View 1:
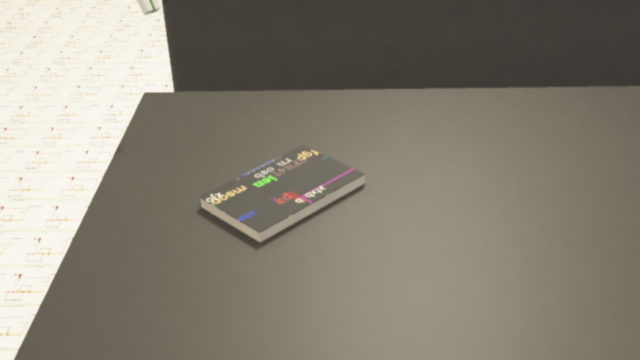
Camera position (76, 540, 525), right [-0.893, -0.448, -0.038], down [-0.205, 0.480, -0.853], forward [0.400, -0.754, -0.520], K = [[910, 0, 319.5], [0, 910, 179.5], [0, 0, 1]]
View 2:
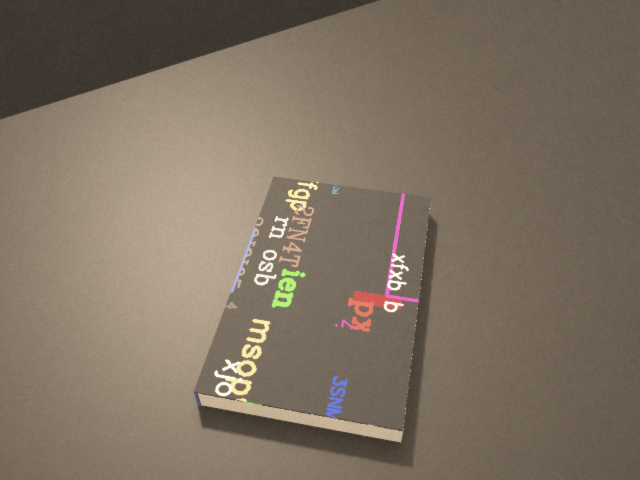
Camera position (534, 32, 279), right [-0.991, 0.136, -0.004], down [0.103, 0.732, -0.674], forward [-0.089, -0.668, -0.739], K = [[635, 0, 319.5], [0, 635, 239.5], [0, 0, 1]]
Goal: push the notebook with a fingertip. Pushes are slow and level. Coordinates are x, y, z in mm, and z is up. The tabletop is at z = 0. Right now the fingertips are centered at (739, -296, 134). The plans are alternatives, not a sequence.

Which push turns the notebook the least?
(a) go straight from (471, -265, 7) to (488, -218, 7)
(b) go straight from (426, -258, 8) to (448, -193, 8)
(a)

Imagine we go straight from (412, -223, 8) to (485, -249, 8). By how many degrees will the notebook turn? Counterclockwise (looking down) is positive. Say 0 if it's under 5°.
32

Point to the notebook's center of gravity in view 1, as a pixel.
(283, 190)

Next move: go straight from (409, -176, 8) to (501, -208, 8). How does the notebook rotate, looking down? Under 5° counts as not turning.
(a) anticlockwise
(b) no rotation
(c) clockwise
a

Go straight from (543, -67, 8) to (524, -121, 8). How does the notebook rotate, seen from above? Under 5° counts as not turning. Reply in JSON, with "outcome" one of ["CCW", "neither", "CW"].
{"outcome": "neither"}

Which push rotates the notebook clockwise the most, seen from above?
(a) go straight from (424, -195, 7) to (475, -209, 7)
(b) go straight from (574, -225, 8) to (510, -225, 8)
(b)

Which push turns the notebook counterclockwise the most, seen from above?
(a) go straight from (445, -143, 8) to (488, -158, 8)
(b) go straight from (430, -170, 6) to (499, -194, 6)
(b)
